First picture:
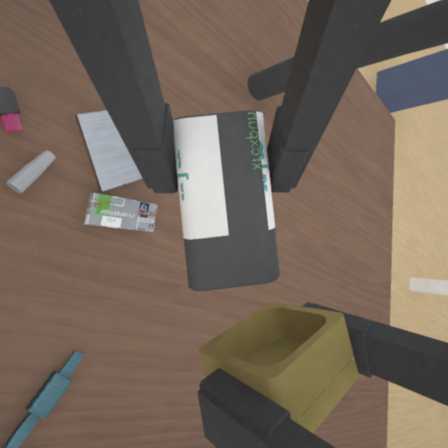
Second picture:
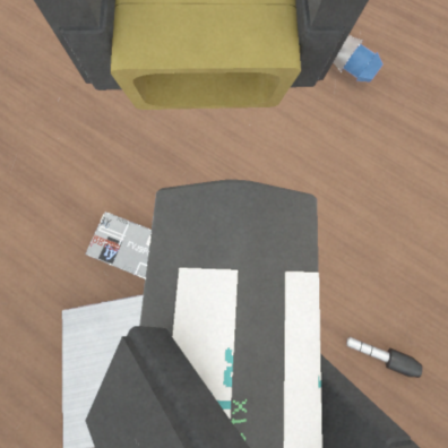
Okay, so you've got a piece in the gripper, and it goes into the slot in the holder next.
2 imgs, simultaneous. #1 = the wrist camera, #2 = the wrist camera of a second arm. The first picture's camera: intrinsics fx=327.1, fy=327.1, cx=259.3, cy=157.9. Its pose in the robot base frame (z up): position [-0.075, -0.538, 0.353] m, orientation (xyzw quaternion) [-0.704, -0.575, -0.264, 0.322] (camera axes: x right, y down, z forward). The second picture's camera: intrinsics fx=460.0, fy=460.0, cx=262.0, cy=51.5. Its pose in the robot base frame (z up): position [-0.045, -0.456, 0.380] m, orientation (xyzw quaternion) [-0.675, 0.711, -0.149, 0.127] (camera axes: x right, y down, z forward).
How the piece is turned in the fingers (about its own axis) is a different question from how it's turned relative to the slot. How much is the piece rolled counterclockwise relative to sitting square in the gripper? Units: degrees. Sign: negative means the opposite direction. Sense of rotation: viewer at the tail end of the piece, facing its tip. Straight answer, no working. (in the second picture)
-4
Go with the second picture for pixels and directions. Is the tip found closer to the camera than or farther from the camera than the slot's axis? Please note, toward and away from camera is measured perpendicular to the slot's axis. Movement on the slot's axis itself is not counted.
farther
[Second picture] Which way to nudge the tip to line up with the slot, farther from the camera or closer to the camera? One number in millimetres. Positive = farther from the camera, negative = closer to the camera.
-3.5
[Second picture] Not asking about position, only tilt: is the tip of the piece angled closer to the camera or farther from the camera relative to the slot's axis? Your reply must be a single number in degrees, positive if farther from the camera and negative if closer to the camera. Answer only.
6
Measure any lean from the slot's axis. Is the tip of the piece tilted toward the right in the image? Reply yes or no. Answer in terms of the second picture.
yes
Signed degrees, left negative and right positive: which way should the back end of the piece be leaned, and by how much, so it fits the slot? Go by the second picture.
+5°
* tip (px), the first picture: (235, 273)
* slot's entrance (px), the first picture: (270, 331)
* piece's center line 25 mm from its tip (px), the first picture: (229, 209)
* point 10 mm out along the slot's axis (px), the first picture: (264, 306)
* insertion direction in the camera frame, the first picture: [0.24, 0.97, -0.05]
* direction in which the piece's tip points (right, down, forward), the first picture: [0.11, 0.99, -0.04]
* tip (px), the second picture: (237, 192)
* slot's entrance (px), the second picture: (208, 91)
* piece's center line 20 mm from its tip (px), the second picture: (232, 278)
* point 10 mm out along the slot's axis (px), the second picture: (208, 128)
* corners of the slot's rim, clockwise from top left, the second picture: (127, 73), (285, 72), (267, 104), (147, 107)
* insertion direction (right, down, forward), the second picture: [-0.04, -0.95, 0.32]
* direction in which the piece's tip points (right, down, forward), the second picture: [0.03, -0.90, 0.43]
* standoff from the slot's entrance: 26.4 mm
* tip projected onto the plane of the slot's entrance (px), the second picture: (234, 94)
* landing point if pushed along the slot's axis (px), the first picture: (251, 340)
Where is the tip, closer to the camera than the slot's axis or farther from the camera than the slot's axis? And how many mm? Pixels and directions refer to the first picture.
1.9 mm closer
